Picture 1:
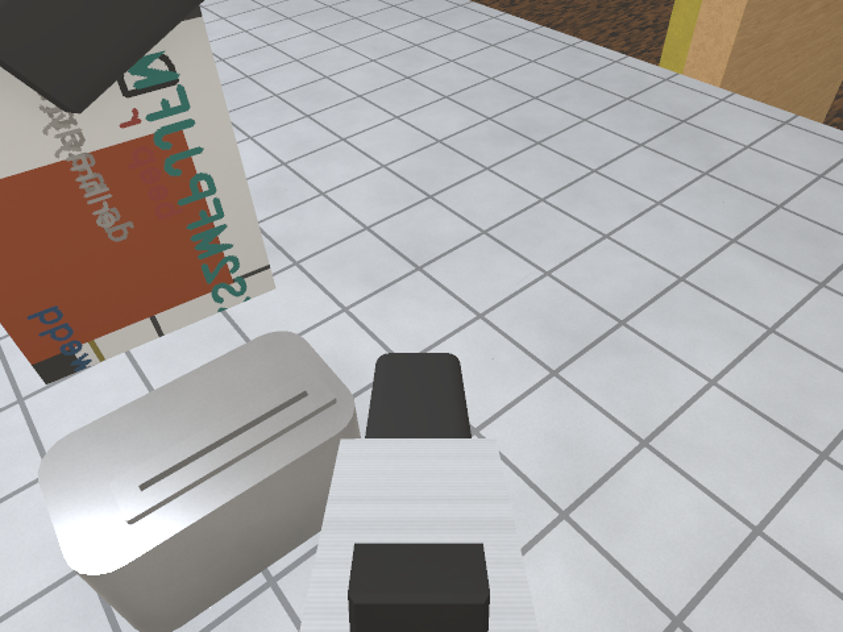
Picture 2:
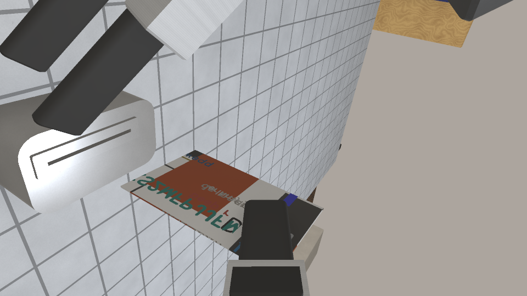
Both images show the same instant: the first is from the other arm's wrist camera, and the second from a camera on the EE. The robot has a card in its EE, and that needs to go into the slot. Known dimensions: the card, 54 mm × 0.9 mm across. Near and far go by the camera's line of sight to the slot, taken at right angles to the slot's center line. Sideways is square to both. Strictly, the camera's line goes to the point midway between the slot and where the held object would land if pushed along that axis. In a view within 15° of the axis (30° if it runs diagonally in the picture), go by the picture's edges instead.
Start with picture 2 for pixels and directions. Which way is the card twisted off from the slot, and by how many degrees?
Clockwise, 4°
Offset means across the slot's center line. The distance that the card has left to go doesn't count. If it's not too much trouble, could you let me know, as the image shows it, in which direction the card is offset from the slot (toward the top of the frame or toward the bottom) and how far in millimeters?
Toward the top of the frame, 7 mm
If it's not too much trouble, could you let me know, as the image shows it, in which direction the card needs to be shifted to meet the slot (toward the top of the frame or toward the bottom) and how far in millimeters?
Toward the bottom of the frame, 7 mm
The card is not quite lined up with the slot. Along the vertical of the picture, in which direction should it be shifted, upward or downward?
Downward
